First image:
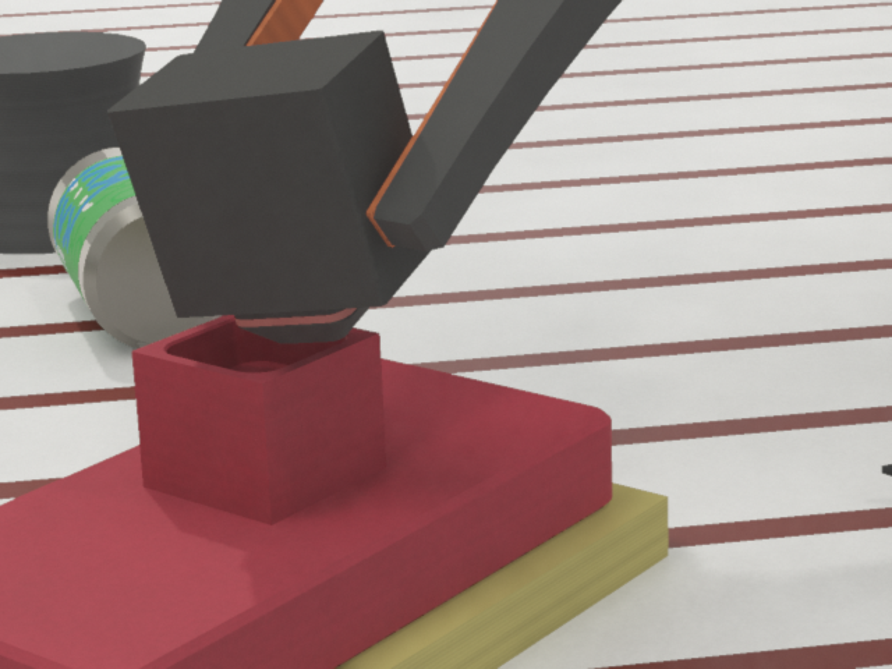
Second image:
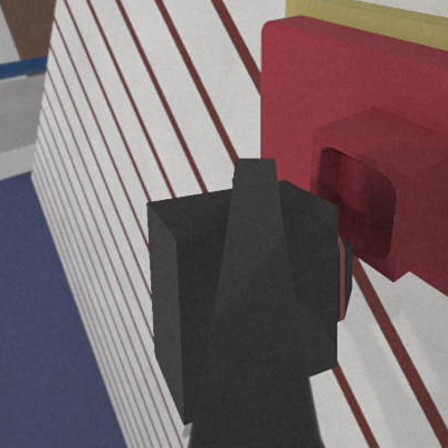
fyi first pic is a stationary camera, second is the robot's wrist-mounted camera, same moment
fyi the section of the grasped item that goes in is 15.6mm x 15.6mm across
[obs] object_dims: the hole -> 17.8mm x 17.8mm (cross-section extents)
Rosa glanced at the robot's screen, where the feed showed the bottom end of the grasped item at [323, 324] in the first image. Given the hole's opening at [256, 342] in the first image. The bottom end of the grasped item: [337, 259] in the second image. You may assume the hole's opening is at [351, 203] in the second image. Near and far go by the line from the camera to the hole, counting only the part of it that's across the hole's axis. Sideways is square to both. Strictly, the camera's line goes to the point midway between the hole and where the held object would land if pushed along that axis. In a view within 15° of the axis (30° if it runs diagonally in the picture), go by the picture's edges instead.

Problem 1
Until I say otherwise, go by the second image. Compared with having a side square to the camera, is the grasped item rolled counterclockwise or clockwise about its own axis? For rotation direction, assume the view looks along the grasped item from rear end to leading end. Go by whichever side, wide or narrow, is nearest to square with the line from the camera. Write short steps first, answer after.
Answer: Across its leading end, its midline runs from [337, 282] to [337, 235]
Square to the camera, that would run from [344, 285] to [329, 234]
So it's rolled about 30° clockwise
Answer: clockwise
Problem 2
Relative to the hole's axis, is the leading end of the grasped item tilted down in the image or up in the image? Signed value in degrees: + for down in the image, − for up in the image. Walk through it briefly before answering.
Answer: Leading end at [337, 259]
30 mm back along its center line: [181, 300]
If it were straight, that would be at [199, 344]
The difference has a component of 47.7 px up in the image
At about 6.84 px/mm, that's 47.7 / 6.84 = 7.0 mm
Its rear end leans asin(7.0 / 30) = 13° that way, so its leading end points down in the image
Answer: 13
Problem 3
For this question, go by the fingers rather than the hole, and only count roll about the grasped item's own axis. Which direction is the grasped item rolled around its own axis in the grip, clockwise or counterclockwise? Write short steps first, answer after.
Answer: Across its leading end, its midline runs from [337, 282] to [337, 235]
Square in the fingers, that would run from [333, 279] to [341, 238]
So it's rolled about 15° counterclockwise
Answer: counterclockwise
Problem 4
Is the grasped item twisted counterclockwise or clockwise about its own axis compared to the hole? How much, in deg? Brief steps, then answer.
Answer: Across its leading end, its midline runs from [337, 282] to [337, 235]
Matched to the hole, that would run from [333, 279] to [340, 238]
So it's rolled about 14° counterclockwise
Answer: counterclockwise, 14°
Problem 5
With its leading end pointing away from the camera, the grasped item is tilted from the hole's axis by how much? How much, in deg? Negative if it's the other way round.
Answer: -3
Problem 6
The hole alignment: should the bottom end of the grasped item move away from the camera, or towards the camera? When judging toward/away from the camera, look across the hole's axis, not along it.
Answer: towards
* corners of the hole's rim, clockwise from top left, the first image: [154, 349], [252, 311], [357, 334], [261, 375]
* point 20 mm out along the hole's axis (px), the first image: [245, 185]
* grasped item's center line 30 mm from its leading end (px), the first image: [252, 94]
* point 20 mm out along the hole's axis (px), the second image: [267, 248]
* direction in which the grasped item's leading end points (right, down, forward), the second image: [0.90, -0.08, 0.43]
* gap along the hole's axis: 3.9 mm
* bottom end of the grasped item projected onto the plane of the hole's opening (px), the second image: [351, 250]
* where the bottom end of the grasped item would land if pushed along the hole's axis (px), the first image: [325, 354]
